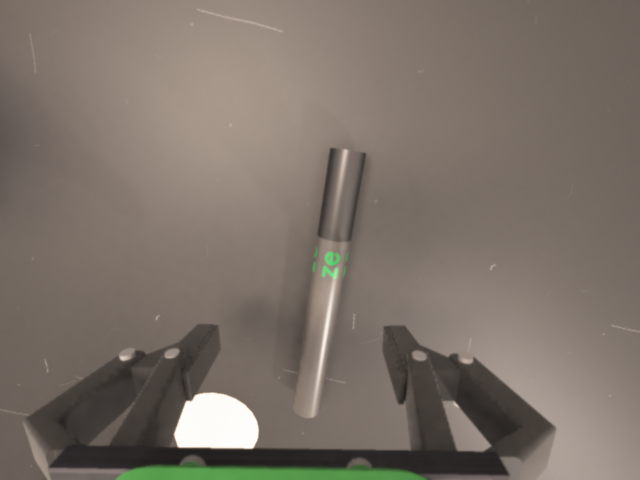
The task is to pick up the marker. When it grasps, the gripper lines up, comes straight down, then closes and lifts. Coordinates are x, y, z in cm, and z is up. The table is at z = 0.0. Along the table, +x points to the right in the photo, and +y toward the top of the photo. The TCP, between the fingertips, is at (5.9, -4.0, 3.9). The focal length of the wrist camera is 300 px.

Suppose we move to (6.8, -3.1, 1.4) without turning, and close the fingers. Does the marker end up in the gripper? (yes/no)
no

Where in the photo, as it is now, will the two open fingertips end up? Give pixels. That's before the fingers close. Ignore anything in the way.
(255, 290) and (394, 291)

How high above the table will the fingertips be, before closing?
1.4 cm

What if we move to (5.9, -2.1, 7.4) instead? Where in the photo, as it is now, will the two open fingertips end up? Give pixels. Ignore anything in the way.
(171, 352) and (409, 354)

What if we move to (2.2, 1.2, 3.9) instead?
(108, 213) and (288, 213)

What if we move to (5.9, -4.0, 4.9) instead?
(210, 353) and (388, 354)

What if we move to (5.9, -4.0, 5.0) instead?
(209, 354) and (388, 355)

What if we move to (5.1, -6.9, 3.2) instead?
(214, 384) and (360, 385)

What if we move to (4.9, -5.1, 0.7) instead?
(223, 321) and (351, 322)

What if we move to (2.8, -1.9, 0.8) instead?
(175, 263) and (310, 263)
